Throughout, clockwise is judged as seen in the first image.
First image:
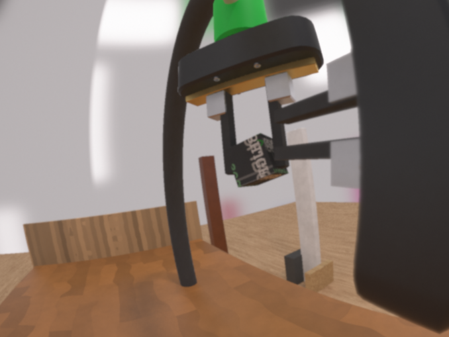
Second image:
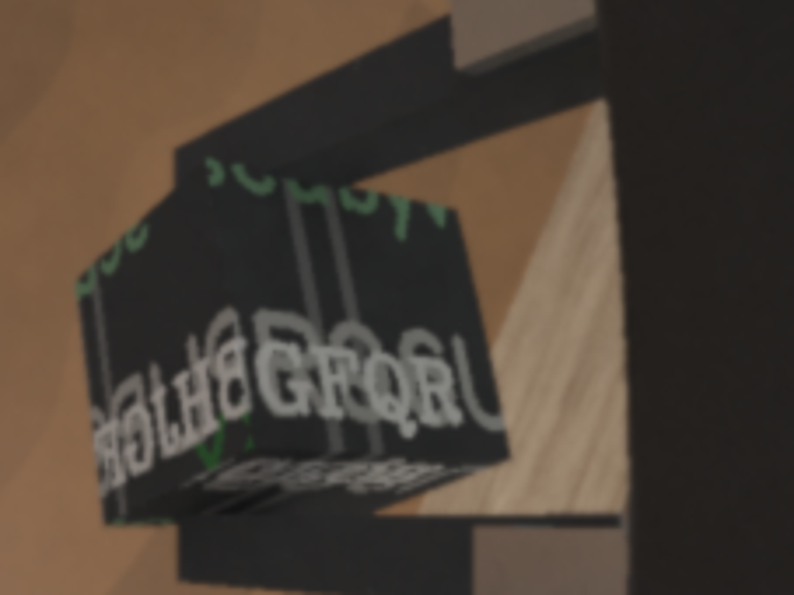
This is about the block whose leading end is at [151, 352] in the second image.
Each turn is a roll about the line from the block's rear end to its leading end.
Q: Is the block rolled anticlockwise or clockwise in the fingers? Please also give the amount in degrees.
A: anticlockwise, 14 deg
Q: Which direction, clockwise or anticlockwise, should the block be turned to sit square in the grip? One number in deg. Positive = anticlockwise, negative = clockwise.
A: -14
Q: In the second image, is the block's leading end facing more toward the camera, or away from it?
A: toward
